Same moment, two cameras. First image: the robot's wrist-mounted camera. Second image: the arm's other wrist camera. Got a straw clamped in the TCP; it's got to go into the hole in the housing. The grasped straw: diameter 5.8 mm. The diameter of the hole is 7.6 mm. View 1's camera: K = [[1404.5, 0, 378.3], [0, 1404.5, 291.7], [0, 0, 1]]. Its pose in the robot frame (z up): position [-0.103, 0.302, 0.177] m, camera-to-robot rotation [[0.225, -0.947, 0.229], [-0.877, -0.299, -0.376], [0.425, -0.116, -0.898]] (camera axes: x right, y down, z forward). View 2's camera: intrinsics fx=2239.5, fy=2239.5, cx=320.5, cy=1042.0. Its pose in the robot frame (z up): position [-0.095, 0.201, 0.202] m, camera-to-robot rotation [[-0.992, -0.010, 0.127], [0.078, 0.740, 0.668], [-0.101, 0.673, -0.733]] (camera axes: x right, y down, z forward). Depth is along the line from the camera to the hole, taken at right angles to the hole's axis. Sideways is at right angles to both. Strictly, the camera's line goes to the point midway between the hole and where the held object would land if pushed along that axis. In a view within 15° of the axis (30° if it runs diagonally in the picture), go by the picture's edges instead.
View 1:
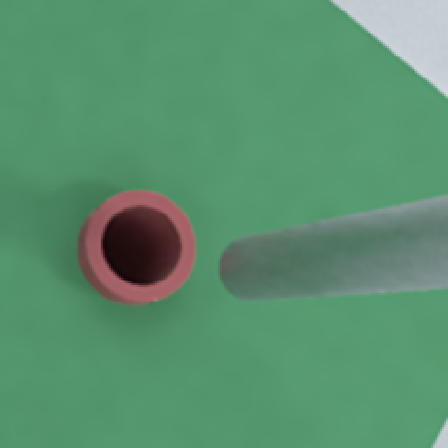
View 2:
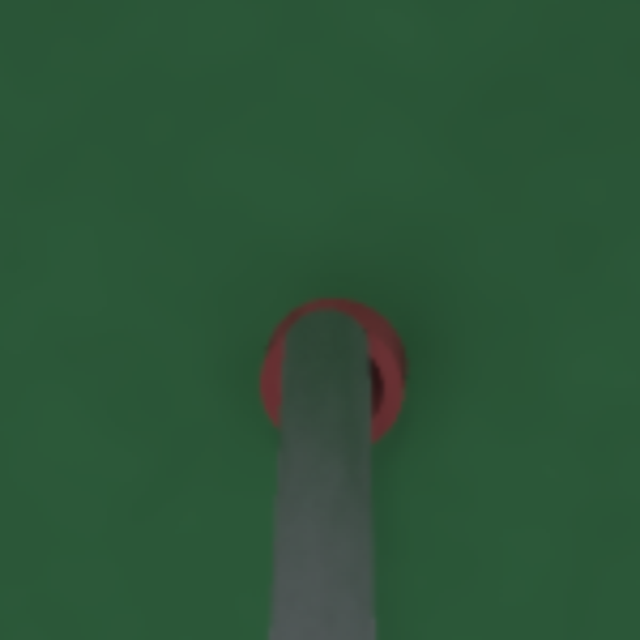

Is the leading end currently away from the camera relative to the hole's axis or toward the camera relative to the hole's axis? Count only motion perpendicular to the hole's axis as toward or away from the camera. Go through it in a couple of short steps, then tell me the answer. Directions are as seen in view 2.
View 2: leading end at [326, 350], hole at [331, 388]
View 1: leading end at [250, 268], hole at [142, 245]
Let g be the gap along the axis, d the offset away from view 2's camera, and s the offset to the right in view 2
s ≈ -0.9 mm
In view 2 it looks -2.3 mm out along the axis: 0.45 g + 0.89 d + 0.01 s = -2.3
In view 1 it looks 7.3 mm out along the axis: 0.31 g - 0.46 d - 0.84 s = 7.3
Solving: g = 9.9 mm, d = -7.6 mm
=> Toward
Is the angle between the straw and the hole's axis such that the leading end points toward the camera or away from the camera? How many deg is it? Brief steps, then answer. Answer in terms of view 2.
If it were straight, the straw would be seen about 26° from end-on
It's seen about 25° from end-on
Its rear end leans 26 - 25 = 1° toward the camera, so its leading end points away from the camera
=> 1° away
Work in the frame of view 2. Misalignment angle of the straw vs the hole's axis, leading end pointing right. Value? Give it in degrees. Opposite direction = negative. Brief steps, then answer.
Leading end at [326, 350]
30 mm back along its center line: [323, 583]
If it were straight, that would be at [274, 585]
The difference has a component of 46.9 px right
At about 17.62 px/mm, that's 46.9 / 17.62 = 2.7 mm
Its rear end leans asin(2.7 / 30) = 5° that way, so its leading end points left
=> -5
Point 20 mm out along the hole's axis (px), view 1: [210, 209]
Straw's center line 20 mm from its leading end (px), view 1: [335, 257]
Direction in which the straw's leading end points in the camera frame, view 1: [-0.40, 0.03, 0.91]
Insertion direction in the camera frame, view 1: [-0.42, 0.12, 0.90]
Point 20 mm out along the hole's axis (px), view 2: [302, 527]
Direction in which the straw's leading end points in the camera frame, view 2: [0.01, -0.67, 0.74]
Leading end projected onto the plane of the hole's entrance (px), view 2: [340, 286]
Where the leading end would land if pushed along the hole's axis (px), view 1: [213, 282]
